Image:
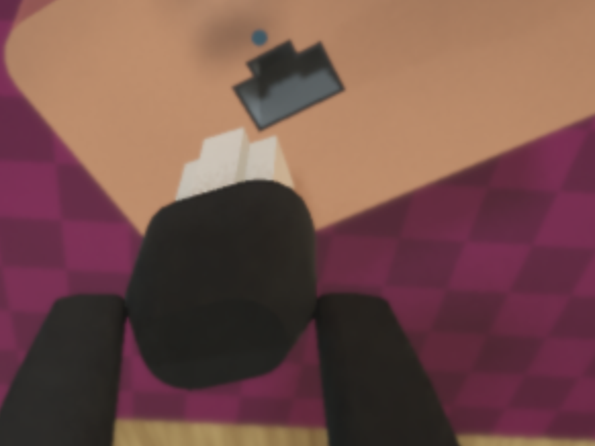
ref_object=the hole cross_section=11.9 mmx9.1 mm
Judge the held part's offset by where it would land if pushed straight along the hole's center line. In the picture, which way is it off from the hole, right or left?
left
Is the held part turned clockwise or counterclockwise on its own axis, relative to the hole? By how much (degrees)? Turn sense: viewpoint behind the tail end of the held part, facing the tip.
9 degrees clockwise
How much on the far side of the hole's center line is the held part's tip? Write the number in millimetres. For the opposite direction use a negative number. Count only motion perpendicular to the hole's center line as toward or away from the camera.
1
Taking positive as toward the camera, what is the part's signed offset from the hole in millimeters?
-1 mm
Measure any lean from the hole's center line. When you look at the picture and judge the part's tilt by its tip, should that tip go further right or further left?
The tip should go further left.
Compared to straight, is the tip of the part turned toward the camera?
No
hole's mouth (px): (288, 88)
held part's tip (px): (239, 172)
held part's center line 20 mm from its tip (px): (225, 262)
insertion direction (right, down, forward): [0.02, -0.73, 0.68]
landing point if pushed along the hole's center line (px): (237, 100)
